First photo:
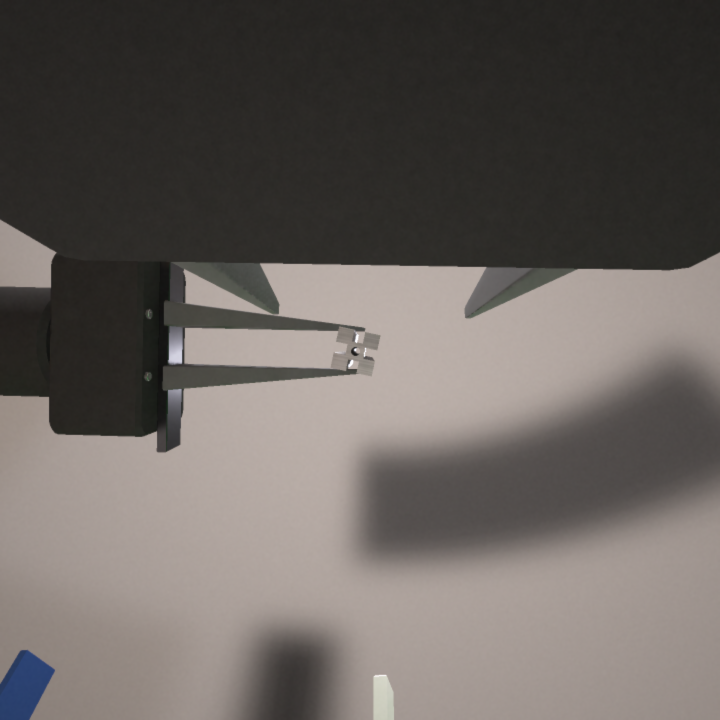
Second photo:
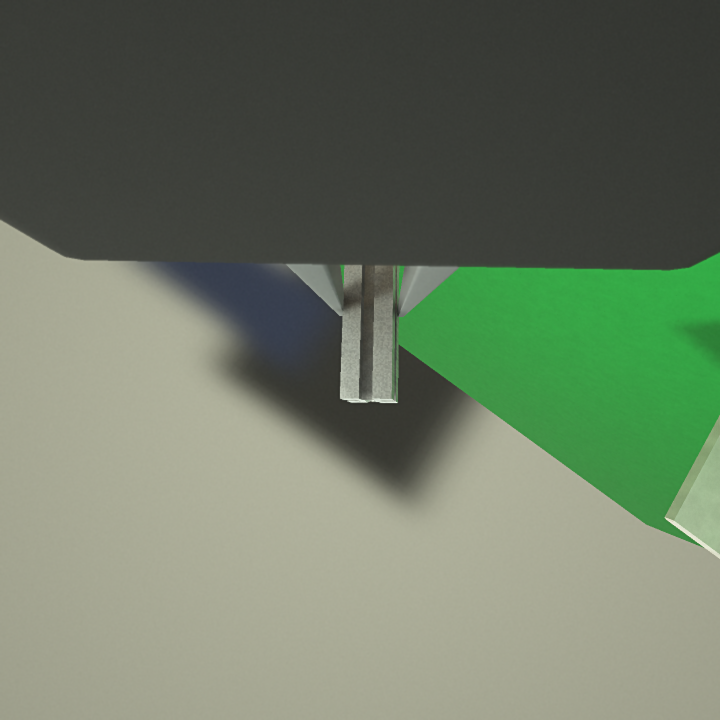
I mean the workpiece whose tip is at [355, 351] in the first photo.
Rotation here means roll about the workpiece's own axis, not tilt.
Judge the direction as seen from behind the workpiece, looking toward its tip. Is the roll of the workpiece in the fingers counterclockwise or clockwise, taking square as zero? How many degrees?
Counterclockwise, 11 degrees
